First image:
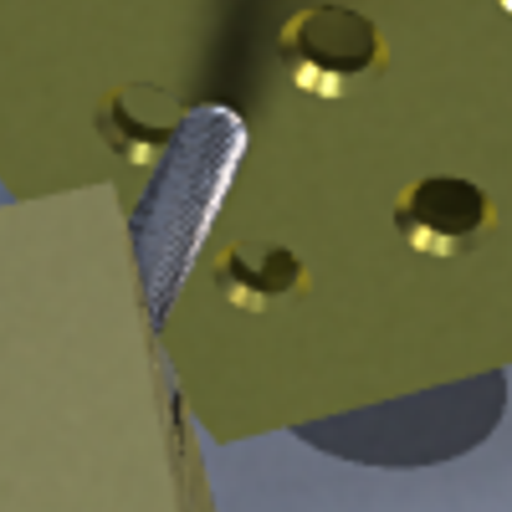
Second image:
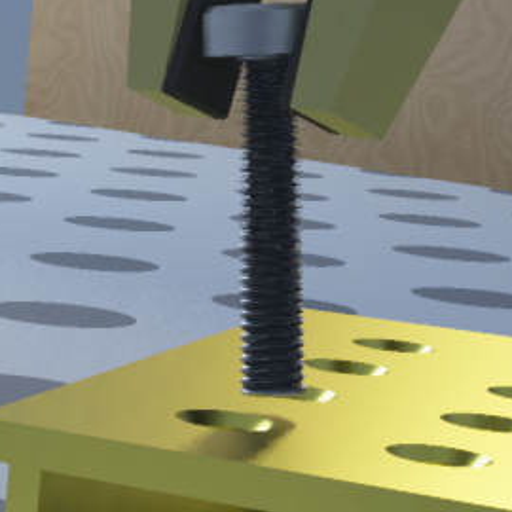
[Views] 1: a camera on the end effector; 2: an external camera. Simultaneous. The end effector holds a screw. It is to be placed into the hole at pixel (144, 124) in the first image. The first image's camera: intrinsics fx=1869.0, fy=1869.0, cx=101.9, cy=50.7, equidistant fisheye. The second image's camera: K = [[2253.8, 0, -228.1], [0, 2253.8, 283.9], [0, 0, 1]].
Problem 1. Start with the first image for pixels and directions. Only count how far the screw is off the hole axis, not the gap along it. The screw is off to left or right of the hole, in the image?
Right
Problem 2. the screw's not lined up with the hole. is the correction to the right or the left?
to the left
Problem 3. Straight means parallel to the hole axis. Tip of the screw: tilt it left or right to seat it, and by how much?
Left by 5°
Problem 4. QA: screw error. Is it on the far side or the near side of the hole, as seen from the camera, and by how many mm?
Near side, 3.3 mm
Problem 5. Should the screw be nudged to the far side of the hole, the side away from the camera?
Yes
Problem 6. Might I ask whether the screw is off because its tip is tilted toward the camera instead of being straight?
No
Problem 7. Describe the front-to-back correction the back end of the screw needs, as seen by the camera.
Leaning away from the camera
